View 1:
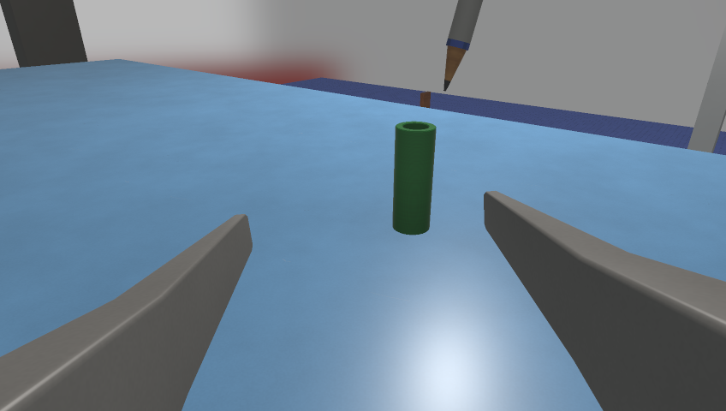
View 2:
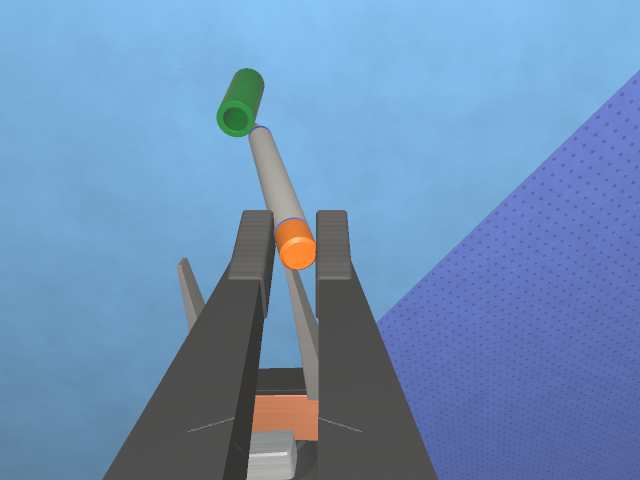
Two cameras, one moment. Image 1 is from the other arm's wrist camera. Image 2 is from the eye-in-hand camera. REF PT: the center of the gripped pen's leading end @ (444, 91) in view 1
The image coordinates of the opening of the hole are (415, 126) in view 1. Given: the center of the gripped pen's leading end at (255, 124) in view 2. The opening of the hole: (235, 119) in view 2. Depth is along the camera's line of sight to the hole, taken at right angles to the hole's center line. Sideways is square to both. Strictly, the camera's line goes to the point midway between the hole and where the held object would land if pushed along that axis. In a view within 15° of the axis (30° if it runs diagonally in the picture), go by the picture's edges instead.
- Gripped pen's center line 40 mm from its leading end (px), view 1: (469, 4)
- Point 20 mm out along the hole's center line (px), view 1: (417, 85)
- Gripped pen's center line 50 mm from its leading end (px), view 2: (267, 159)
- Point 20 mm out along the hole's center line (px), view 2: (229, 135)
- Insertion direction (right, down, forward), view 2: [0.00, -0.61, 0.79]
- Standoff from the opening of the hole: 16.7 mm
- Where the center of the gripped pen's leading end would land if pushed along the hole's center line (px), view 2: (259, 111)
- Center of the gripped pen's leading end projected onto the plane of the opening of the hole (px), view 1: (442, 124)
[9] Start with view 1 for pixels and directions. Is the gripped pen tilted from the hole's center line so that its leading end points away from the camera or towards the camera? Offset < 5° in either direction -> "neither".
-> Towards
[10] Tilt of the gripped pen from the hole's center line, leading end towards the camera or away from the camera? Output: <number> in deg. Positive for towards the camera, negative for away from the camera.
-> 6.7
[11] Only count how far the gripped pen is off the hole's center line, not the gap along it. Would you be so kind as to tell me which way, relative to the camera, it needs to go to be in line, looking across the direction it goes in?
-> Toward the camera
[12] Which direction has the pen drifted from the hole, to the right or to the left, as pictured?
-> It has drifted to the right.
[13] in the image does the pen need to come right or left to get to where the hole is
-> left
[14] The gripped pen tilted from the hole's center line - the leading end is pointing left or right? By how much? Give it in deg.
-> Left, 12.2°
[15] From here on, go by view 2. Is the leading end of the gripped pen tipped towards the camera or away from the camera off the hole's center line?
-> Away
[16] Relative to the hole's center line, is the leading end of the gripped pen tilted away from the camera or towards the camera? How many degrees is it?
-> Away, 10.5°
